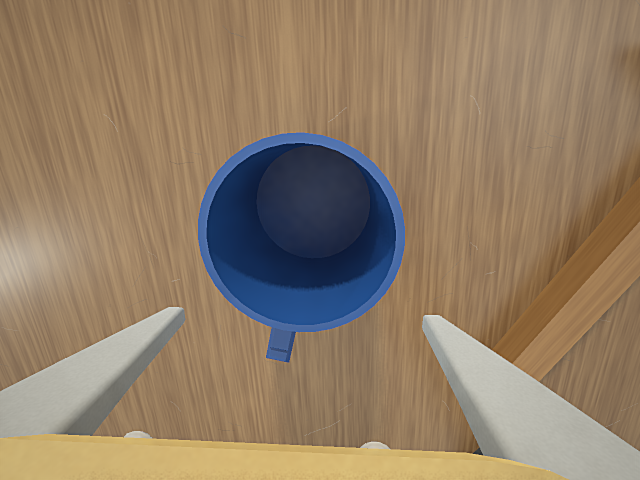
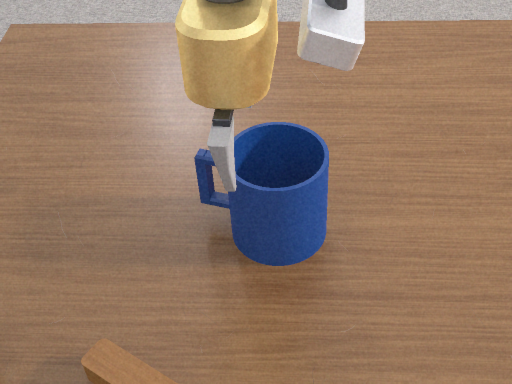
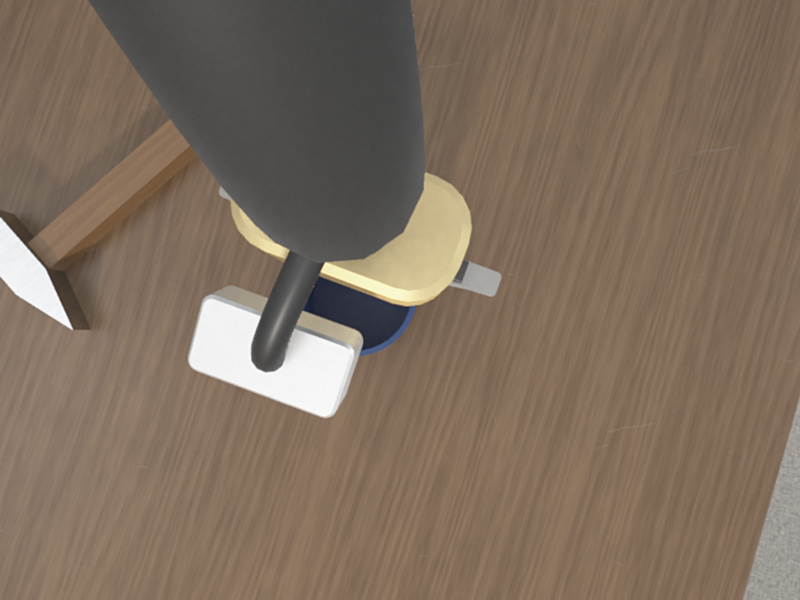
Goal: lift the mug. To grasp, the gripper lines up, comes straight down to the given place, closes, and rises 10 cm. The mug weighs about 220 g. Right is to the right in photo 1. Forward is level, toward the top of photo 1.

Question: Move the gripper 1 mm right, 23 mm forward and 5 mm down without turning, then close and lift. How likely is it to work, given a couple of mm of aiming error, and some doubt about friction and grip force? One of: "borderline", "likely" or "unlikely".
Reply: unlikely
